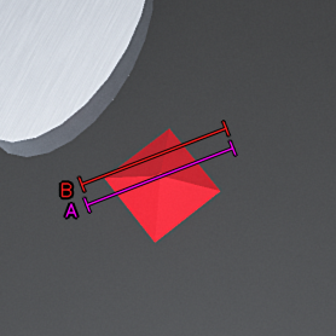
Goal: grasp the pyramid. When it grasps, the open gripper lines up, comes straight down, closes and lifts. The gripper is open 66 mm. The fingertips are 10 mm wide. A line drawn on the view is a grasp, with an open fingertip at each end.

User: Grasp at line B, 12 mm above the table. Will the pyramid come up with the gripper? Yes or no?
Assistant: No
